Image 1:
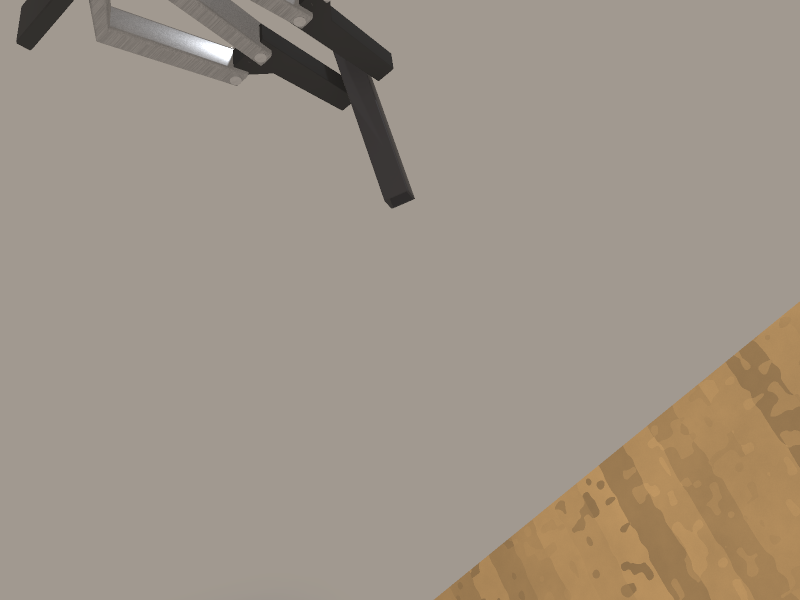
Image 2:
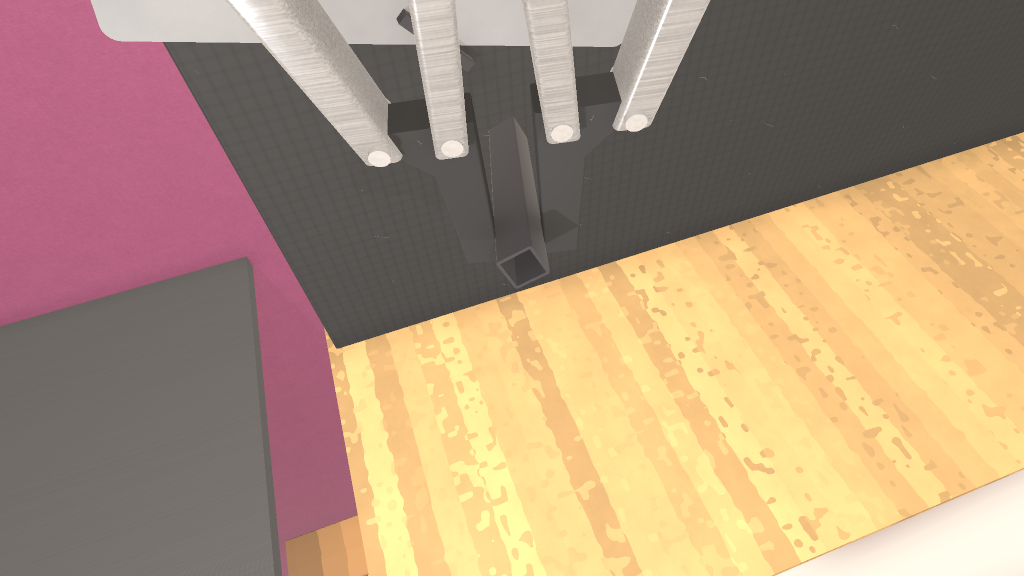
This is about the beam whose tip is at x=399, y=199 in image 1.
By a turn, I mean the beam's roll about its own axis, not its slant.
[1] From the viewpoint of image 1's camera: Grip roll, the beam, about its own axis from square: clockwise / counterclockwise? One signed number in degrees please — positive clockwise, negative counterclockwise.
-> 24
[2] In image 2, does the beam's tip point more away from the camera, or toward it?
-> away
